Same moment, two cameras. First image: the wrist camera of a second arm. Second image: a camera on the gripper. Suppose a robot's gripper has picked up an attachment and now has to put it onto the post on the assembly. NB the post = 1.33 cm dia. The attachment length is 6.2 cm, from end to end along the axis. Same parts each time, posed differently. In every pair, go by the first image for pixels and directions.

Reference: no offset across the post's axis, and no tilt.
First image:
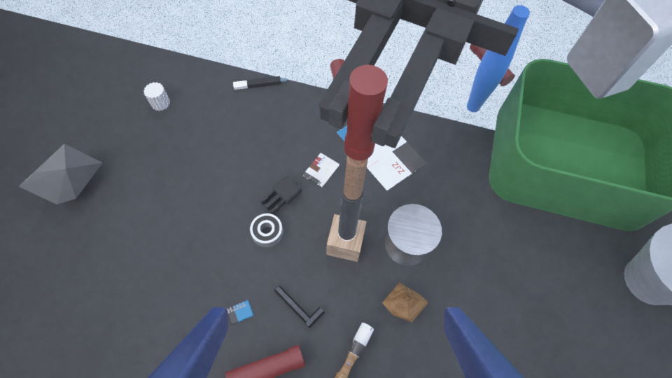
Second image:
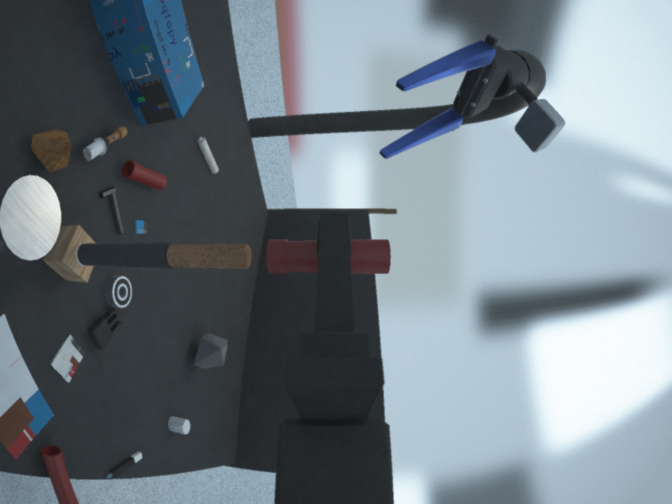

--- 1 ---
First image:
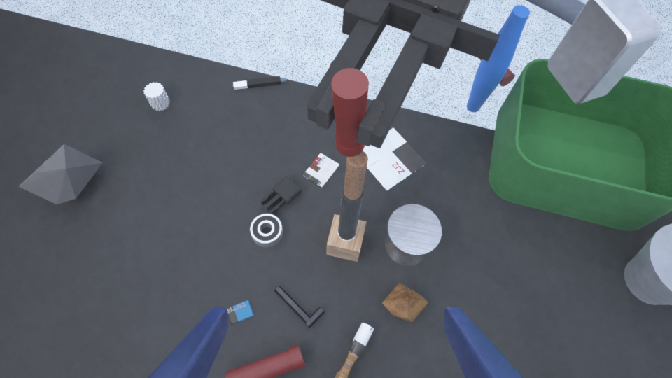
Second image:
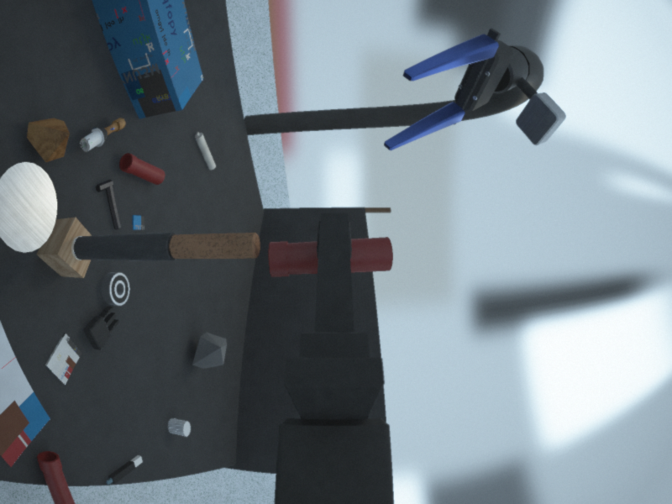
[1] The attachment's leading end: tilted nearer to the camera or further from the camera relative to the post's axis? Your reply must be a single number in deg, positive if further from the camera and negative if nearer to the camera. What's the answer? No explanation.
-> 4
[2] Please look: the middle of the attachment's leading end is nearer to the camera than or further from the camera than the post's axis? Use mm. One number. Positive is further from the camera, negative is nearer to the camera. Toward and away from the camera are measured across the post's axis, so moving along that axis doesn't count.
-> 5.3
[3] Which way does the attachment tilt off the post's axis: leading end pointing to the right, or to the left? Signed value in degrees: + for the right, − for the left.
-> 3
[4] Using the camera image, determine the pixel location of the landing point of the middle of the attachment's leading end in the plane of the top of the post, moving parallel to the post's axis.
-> (349, 149)

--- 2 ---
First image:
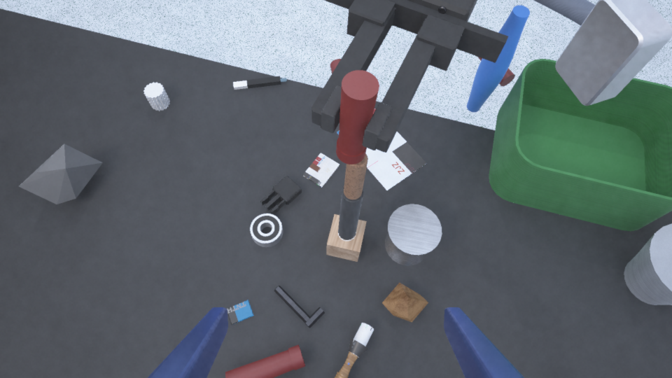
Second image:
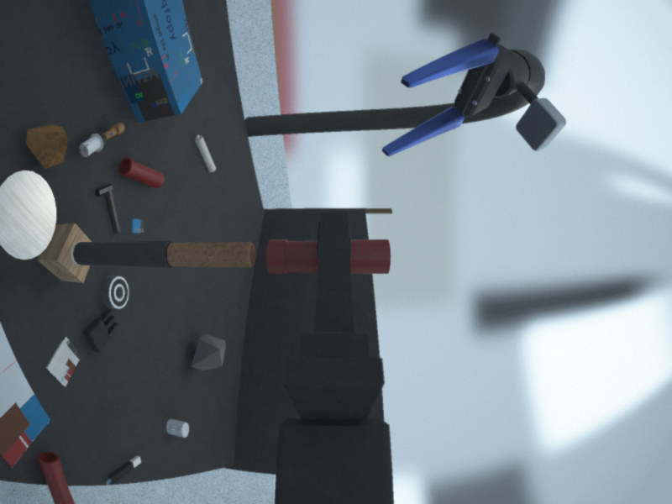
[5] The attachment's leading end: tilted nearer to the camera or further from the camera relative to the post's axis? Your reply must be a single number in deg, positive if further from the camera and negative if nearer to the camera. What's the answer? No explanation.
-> -1
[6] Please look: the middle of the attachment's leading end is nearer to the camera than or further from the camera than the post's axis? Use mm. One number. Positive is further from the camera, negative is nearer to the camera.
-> -1.3
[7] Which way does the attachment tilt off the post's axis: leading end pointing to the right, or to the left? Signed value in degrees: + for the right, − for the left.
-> -1
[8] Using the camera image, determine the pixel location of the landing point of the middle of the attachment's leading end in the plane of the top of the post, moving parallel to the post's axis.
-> (350, 158)
